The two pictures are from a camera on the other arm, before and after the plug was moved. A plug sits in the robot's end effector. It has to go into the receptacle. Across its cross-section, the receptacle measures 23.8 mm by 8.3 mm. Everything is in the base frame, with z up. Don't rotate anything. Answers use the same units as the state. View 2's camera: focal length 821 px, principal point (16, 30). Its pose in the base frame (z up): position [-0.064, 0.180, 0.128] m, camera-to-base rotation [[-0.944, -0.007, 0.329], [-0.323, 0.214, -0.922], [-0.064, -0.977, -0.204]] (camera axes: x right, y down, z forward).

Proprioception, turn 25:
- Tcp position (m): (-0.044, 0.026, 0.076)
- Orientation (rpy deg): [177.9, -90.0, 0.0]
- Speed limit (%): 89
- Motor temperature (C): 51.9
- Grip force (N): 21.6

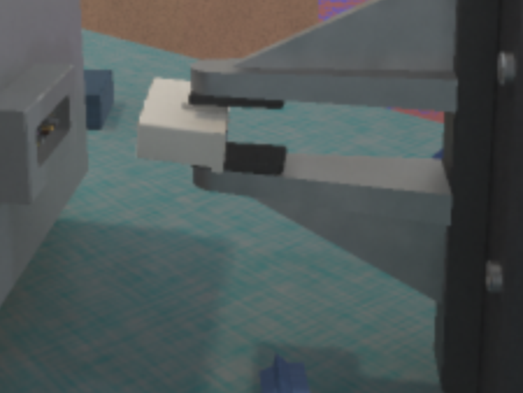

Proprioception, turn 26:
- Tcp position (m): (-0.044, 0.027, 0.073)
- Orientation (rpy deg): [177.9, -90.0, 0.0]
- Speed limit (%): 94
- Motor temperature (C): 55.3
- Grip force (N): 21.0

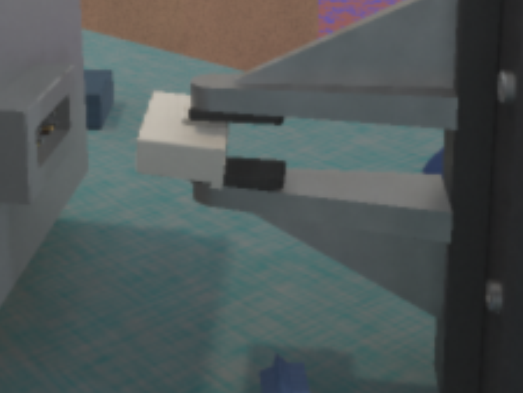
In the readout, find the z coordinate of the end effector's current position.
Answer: 0.073

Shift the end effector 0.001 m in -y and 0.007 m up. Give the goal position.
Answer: (-0.044, 0.026, 0.080)
